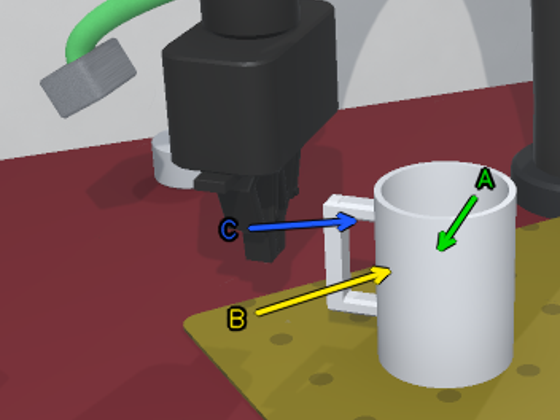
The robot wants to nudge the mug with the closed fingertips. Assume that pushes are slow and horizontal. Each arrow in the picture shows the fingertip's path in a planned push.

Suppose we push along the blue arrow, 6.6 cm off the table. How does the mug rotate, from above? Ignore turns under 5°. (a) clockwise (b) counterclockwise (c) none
a
